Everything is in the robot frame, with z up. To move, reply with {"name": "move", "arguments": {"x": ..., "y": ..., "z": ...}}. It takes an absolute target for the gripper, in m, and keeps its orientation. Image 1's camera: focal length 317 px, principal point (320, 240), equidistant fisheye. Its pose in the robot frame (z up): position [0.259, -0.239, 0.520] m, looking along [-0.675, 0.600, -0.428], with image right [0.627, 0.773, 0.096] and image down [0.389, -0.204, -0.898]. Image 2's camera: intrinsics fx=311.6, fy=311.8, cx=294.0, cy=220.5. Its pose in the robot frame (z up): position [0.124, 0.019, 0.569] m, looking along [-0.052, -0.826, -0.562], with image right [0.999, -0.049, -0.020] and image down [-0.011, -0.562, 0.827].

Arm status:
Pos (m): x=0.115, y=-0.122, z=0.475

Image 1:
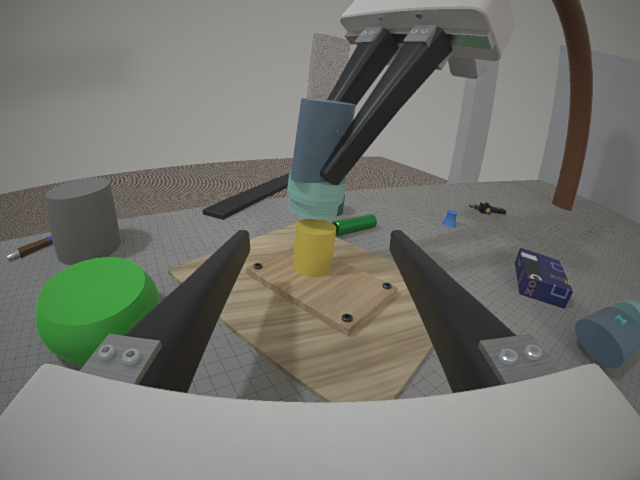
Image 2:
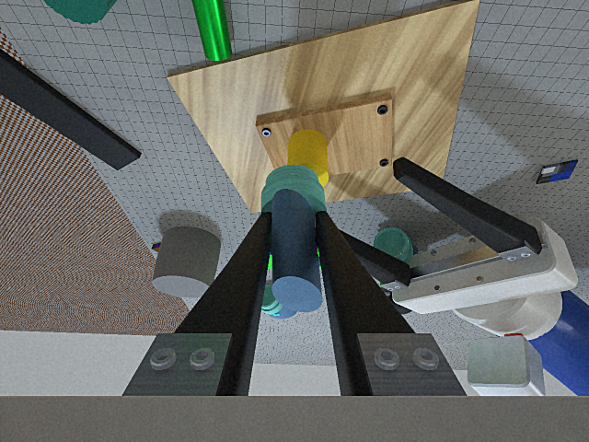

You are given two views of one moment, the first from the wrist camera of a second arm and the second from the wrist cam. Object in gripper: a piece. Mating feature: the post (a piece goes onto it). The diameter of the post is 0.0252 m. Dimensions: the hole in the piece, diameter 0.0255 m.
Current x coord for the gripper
0.115
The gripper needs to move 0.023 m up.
{"name": "move", "arguments": {"x": 0.115, "y": -0.122, "z": 0.498}}
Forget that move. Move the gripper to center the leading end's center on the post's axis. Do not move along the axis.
{"name": "move", "arguments": {"x": 0.124, "y": -0.126, "z": 0.475}}
